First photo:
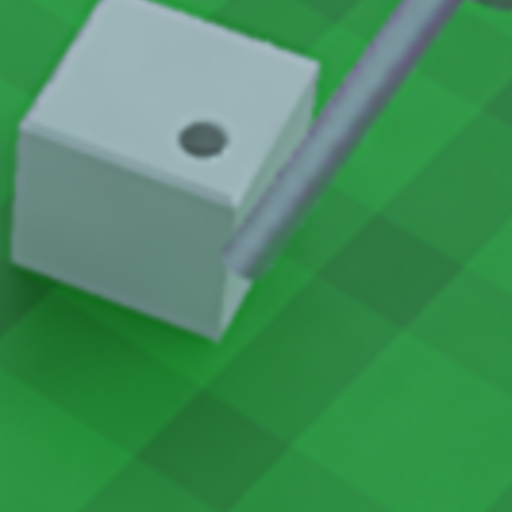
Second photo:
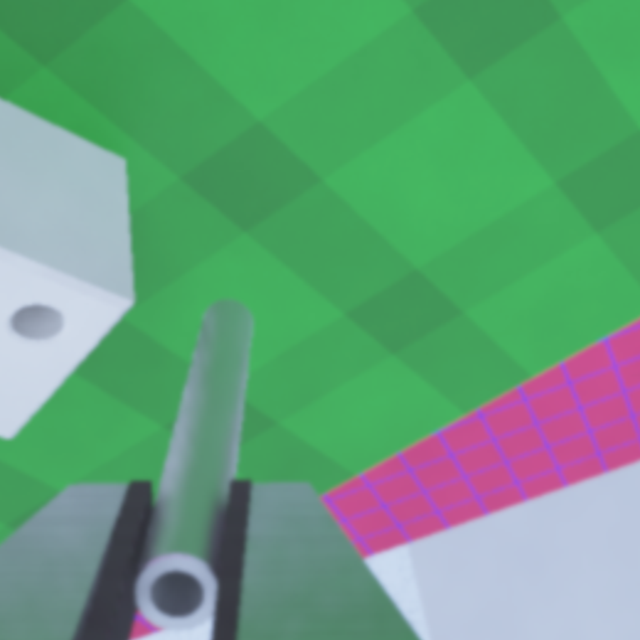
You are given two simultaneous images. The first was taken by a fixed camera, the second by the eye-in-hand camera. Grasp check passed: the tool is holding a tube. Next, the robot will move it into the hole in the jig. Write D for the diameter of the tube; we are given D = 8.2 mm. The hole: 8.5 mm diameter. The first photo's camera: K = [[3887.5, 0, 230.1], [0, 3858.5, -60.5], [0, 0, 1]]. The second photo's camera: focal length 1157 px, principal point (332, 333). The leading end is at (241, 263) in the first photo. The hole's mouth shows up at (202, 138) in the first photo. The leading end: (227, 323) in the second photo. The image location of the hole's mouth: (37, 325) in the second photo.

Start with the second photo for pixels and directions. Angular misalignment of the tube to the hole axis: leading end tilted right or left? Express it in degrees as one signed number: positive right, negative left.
9

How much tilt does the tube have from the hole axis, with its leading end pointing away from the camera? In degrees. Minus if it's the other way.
30

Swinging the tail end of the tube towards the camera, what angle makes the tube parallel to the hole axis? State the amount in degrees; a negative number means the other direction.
-30
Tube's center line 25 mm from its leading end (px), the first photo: (320, 155)
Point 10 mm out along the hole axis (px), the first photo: (206, 99)
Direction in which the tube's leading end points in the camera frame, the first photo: [-0.52, 0.75, 0.41]
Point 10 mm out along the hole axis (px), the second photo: (37, 372)
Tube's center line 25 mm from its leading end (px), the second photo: (218, 375)
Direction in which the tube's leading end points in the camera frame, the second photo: [-0.03, -0.31, 0.95]
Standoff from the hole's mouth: 2 mm
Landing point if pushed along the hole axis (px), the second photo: (226, 313)
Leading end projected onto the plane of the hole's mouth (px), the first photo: (240, 272)

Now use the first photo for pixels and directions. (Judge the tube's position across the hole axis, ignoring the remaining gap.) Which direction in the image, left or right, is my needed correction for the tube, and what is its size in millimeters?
Left, 9 mm

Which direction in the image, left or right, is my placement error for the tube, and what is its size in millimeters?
Right, 9 mm

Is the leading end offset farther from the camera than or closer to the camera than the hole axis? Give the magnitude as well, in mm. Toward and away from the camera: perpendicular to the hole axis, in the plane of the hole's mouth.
29 mm closer

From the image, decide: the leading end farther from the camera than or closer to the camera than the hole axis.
Closer
